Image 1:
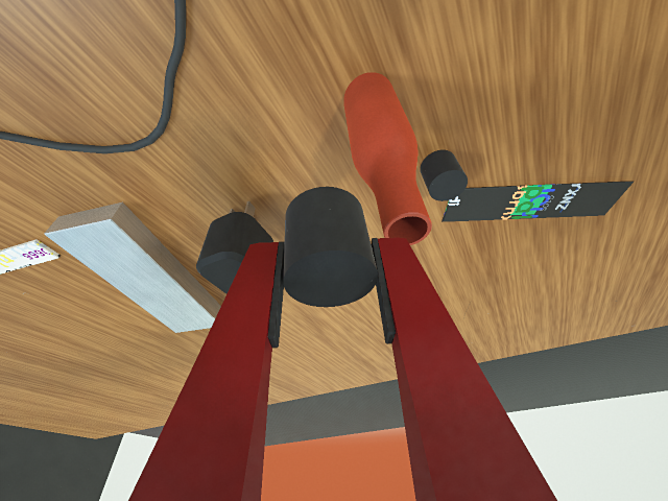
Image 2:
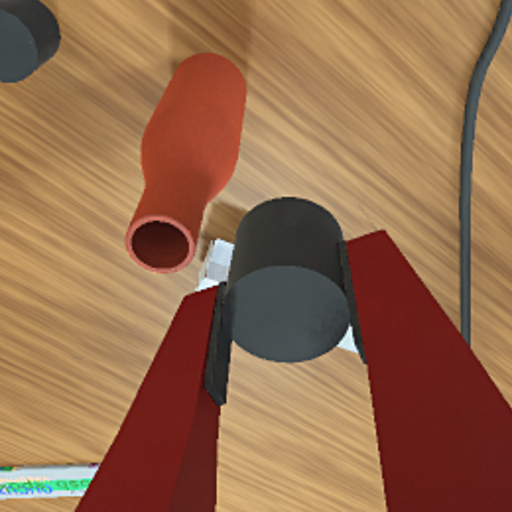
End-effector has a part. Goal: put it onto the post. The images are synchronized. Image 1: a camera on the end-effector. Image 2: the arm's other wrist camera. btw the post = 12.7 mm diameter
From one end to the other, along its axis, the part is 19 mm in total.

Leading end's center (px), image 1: x=324, y=217
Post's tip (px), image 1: x=407, y=230
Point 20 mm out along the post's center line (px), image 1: x=426, y=294
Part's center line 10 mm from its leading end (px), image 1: x=327, y=247
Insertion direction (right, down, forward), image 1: [-0.02, -0.74, 0.67]
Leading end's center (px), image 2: x=289, y=243
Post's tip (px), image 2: x=160, y=245
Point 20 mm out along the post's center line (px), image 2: x=137, y=319
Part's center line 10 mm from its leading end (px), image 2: x=287, y=278
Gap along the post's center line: 1.7 mm
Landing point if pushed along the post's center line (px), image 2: x=289, y=238
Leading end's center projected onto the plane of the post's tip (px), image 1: x=324, y=213
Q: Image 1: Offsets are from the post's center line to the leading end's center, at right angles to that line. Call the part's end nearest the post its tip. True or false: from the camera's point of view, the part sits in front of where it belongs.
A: True
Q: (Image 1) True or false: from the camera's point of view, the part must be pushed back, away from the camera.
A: True
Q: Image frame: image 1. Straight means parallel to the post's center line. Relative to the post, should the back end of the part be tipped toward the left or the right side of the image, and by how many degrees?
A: Toward the left side, 3 degrees
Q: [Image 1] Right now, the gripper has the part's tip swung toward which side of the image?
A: Left
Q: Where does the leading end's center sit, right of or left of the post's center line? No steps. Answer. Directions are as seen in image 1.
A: Left
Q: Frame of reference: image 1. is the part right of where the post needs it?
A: no
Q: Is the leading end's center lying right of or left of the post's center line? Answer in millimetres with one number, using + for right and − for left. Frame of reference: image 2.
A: 22.5
